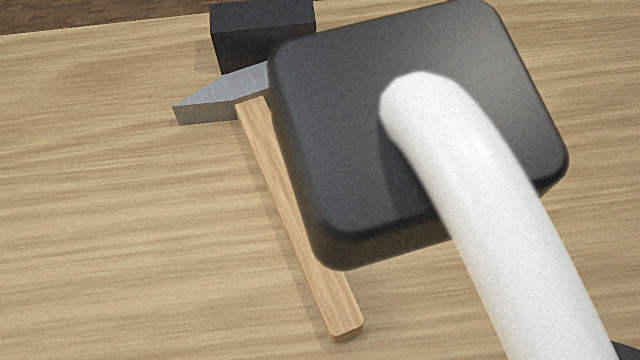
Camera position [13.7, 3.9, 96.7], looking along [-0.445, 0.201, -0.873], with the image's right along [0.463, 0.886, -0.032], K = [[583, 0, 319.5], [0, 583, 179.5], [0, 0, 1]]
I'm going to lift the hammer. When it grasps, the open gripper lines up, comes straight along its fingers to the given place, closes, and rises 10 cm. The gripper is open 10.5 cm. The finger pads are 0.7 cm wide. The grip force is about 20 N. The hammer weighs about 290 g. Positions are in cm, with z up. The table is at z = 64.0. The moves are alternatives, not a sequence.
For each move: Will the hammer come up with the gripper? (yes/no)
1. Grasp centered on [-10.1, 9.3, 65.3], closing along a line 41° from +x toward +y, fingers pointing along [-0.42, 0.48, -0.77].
no
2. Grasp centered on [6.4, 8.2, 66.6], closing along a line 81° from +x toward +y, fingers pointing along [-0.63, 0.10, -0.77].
no
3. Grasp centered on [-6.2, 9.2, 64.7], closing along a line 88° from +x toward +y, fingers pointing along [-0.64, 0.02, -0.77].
yes
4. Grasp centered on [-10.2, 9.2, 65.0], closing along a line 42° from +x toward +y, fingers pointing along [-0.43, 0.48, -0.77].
no
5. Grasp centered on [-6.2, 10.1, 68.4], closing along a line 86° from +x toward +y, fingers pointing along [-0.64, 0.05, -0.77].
no
